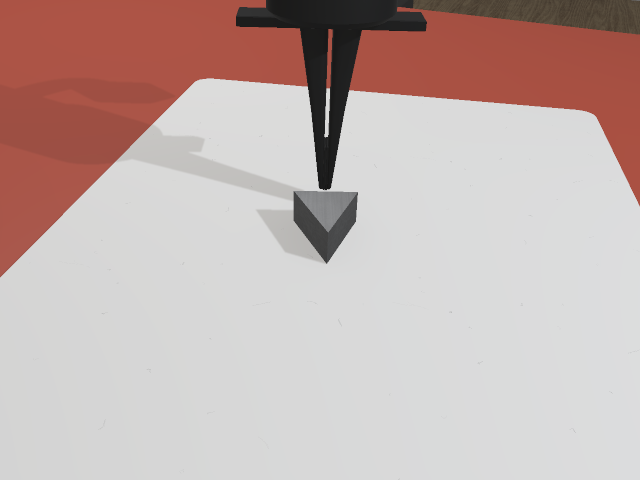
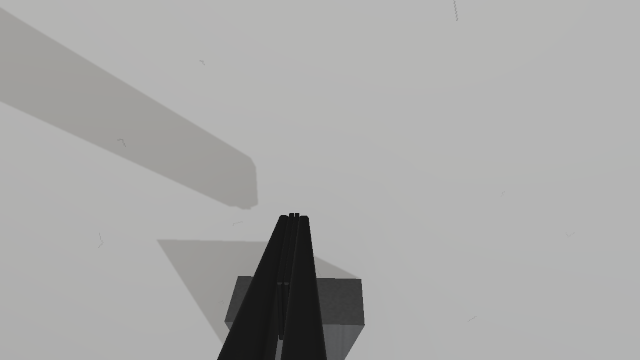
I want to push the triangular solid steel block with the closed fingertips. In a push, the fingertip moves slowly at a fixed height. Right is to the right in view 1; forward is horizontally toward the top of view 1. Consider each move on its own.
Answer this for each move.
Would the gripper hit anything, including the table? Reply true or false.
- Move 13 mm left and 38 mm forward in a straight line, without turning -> false
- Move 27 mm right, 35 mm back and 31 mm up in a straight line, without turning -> false
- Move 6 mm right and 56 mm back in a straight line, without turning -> true
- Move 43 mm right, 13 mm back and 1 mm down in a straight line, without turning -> false
